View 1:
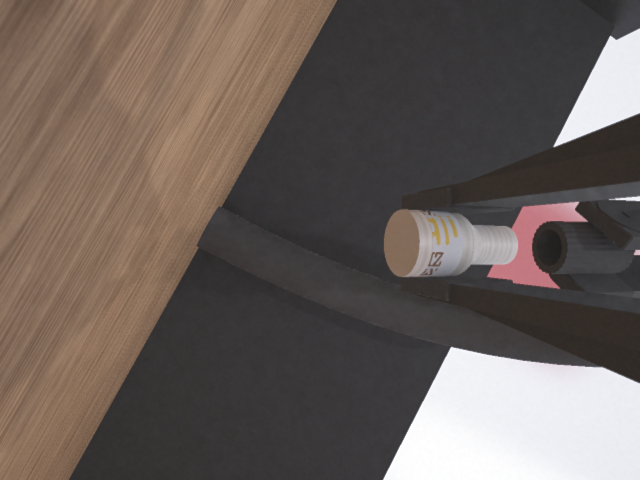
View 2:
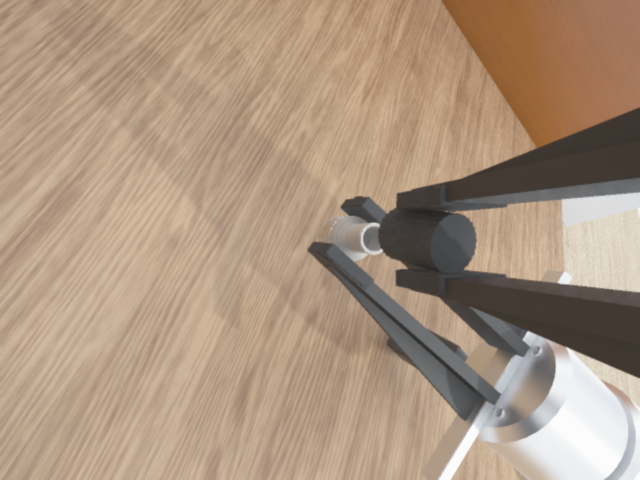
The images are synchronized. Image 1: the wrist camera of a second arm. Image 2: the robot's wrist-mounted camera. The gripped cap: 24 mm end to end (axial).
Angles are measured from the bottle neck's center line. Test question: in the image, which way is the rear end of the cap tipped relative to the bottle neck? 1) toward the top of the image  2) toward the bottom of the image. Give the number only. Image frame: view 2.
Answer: 2

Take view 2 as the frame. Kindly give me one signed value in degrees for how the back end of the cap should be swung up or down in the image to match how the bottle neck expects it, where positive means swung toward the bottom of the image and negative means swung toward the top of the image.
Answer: -8°

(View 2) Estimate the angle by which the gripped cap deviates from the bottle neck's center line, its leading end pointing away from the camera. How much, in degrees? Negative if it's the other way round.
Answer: -8

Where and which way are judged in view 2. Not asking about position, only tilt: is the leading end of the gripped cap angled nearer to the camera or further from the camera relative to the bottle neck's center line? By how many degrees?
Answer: 8 degrees nearer

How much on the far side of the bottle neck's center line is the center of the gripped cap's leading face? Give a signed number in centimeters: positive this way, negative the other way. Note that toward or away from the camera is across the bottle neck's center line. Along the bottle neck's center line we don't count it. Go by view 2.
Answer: -0.2

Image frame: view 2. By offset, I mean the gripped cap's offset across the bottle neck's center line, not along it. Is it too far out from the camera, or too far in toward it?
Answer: Too far in toward the camera, 2 mm.
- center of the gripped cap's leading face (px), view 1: (548, 247)
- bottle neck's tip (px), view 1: (503, 245)
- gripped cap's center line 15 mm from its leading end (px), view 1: (588, 247)
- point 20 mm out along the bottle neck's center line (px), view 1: (552, 246)
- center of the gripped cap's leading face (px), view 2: (399, 233)
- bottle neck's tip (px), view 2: (374, 238)
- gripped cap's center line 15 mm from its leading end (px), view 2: (431, 239)
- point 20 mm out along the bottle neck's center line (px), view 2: (402, 238)
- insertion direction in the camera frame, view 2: [-0.34, -0.01, 0.94]
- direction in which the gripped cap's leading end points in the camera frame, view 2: [-0.46, -0.14, 0.88]
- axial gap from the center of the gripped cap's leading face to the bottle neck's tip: 2.1 cm
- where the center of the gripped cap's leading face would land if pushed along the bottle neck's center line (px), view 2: (370, 233)
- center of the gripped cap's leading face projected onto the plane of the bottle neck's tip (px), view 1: (498, 246)
